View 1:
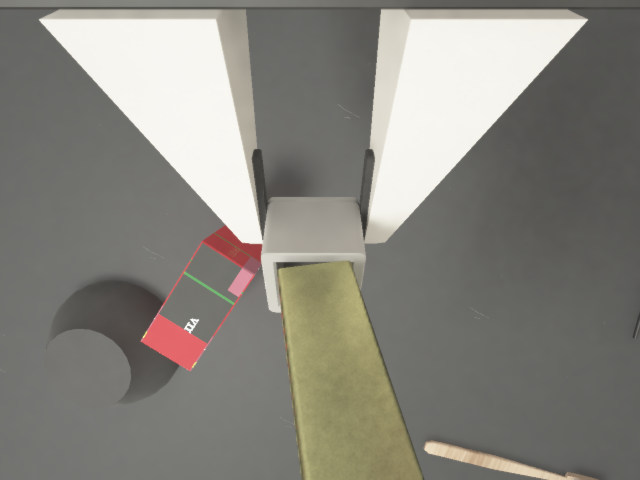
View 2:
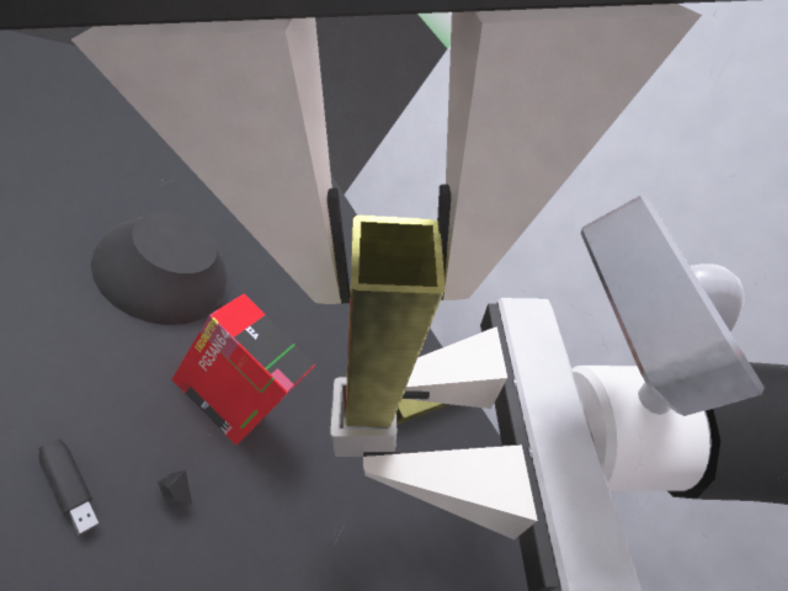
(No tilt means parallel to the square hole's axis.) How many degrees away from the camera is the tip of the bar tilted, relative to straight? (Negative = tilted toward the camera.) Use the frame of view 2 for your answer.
9.6°
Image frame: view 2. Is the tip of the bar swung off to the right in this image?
No.
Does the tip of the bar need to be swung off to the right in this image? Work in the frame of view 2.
Yes.
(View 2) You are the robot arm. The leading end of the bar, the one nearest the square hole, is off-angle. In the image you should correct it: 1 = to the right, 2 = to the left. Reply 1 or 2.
1
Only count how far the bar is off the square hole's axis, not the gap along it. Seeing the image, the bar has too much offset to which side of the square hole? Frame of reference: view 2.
The right
